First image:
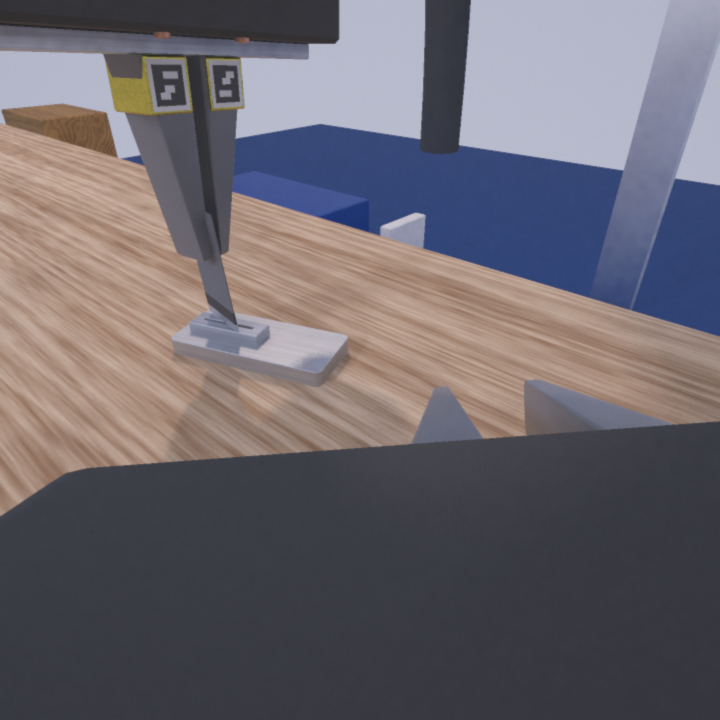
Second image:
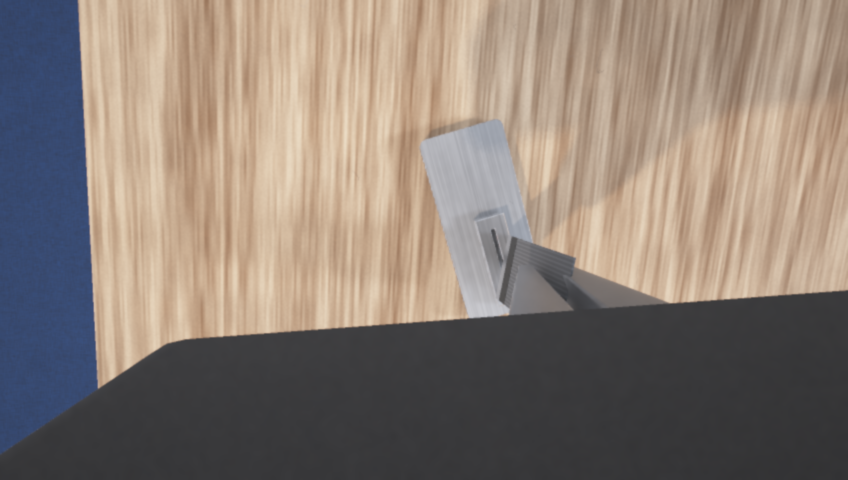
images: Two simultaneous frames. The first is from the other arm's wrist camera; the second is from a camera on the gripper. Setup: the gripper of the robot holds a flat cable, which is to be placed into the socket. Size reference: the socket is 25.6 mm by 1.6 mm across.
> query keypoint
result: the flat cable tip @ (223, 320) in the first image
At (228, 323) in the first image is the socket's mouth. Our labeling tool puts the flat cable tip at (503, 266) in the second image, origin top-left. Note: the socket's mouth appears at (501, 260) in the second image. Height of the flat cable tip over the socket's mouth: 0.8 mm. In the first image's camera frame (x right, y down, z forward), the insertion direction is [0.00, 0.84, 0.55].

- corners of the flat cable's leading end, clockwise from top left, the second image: (508, 235), (510, 235), (497, 297), (495, 297)
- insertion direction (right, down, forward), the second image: [-0.04, -0.16, 0.99]
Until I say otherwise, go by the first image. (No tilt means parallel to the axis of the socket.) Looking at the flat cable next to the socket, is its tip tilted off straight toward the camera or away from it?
Its tip is tilted off away from the camera.
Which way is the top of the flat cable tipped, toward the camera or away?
toward
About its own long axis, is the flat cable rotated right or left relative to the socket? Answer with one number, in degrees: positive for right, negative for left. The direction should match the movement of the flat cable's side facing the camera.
-27
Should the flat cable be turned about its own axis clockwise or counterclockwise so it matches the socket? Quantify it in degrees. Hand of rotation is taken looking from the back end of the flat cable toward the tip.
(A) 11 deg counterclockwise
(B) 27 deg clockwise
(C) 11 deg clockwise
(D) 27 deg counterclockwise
D
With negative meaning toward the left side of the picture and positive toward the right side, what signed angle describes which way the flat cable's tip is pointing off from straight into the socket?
+4°
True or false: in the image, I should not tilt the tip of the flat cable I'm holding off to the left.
False
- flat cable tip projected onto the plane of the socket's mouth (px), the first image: (224, 322)
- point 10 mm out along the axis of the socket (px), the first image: (225, 303)
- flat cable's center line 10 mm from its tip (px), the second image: (511, 271)
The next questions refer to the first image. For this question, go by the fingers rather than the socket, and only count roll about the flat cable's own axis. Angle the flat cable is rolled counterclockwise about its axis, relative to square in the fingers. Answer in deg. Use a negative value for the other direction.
-15
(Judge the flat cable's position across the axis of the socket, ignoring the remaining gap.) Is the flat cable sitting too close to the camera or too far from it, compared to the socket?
Too far
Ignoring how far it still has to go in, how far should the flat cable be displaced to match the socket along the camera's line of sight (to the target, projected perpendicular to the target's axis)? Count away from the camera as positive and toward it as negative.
-1.5 mm
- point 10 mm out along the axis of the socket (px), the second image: (506, 266)
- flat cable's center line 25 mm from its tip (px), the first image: (211, 272)
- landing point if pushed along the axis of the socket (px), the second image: (502, 266)
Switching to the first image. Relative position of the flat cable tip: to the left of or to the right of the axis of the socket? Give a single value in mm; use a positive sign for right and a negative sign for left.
-1.9
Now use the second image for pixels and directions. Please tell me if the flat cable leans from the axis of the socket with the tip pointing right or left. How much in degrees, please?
left, 6 deg
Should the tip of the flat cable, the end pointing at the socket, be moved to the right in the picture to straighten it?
Yes
